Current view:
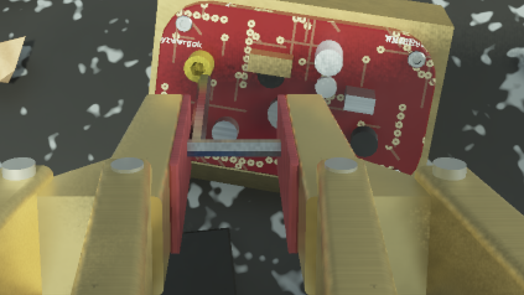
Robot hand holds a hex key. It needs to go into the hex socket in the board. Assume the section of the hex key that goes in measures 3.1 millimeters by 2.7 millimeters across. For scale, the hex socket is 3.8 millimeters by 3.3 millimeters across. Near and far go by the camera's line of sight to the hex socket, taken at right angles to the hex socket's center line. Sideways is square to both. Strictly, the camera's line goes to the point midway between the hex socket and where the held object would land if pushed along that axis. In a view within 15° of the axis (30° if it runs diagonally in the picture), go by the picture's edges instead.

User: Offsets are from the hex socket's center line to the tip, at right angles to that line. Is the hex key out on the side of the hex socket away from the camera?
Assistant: Yes

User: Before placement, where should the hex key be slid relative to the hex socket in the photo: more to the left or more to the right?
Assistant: It should be slid more to the left.

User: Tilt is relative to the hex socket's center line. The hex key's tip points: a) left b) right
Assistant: a

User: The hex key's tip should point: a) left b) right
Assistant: b

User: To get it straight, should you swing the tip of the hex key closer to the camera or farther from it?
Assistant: closer
